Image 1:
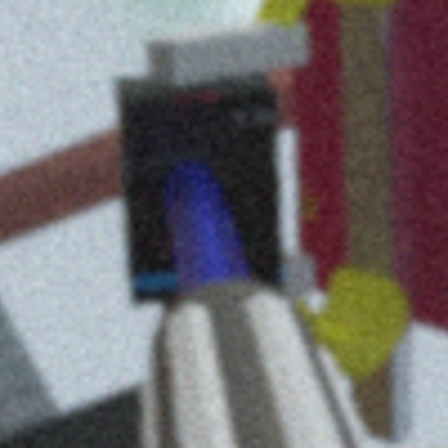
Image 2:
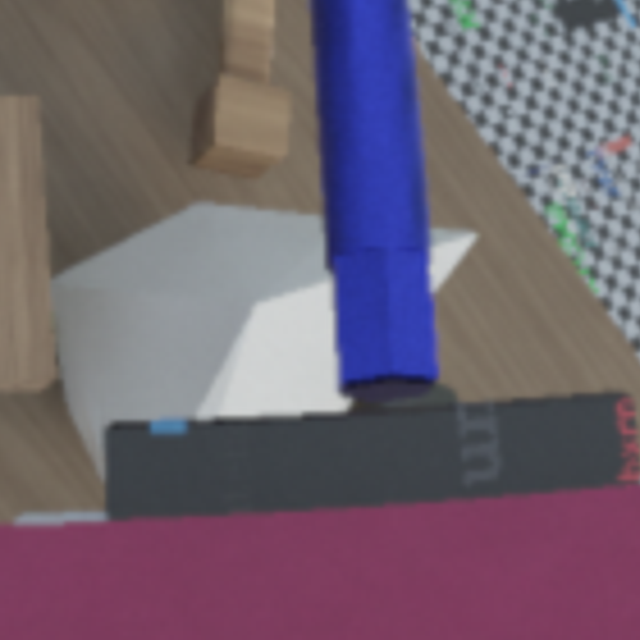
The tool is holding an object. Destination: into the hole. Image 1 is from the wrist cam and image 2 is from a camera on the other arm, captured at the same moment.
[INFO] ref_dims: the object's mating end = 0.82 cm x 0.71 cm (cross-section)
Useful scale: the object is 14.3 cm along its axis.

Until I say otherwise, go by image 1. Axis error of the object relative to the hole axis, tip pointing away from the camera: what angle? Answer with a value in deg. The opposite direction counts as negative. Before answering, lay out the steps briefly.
Tip at [190, 185]
50 mm back along its center line: [212, 276]
If it were straight, that would be at [228, 286]
The difference has a component of 13.9 px nearer to the camera
At about 7.89 px/mm, that's 13.9 / 7.89 = 1.8 mm
Its rear end leans asin(1.8 / 50) = 2° that way, so its tip points further from the camera
=> 2

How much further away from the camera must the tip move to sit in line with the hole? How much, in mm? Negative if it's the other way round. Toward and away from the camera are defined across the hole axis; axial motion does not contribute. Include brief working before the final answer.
Image 1: tip at [190, 185], hole at [175, 202]
Image 2: tip at [387, 392], hole at [342, 446]
Let g be the gap along the axis, d the offset away from image 1's camera, and s the offset to the right in image 1
s ≈ 3.0 mm
In image 1 it looks -1.7 mm out along the axis: 0.26 g + 0.96 d - 0.02 s = -1.7
In image 2 it looks 3.8 mm out along the axis: 0.99 g + 0.05 d + 0.13 s = 3.8
Solving: g = 3.6 mm, d = -2.7 mm
=> 2.7
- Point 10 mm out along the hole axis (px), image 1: [181, 218]
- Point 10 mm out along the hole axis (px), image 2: [332, 317]
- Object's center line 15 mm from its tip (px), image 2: [374, 201]
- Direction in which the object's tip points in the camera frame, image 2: [0.02, 0.92, -0.39]
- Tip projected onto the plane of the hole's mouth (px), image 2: [391, 439]
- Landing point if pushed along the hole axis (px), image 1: [188, 180]
